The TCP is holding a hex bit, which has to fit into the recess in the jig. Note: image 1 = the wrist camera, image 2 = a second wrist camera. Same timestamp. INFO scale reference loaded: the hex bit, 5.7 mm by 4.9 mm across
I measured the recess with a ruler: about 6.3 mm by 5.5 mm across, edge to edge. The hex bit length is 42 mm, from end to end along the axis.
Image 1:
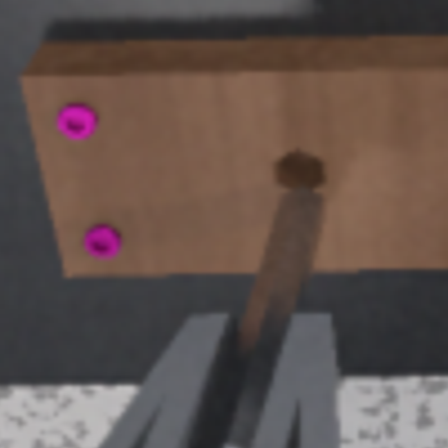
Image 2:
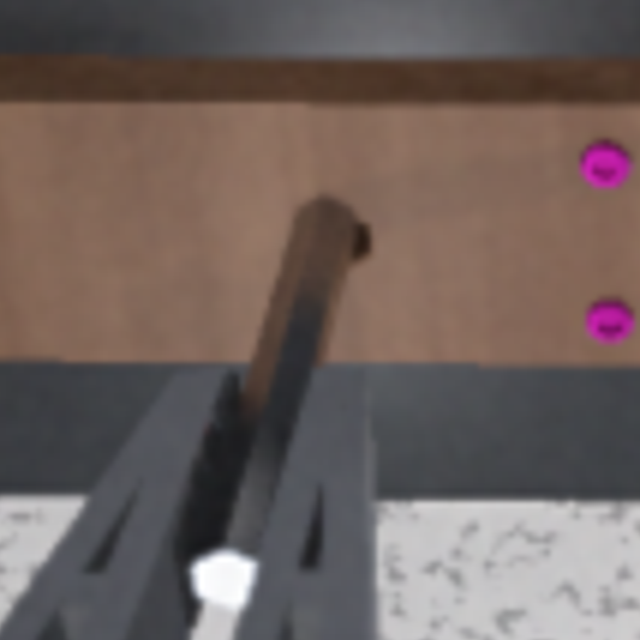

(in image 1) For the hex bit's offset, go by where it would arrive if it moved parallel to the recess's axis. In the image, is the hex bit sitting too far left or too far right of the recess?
Right
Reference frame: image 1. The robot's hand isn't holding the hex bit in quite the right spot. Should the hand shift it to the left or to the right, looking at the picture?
It should shift it to the left.
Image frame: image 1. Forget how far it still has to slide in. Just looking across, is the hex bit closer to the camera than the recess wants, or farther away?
farther away
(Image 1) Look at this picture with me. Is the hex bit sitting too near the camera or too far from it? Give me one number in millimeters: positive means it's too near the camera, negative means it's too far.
-3.0 mm
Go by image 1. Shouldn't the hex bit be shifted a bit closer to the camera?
Yes
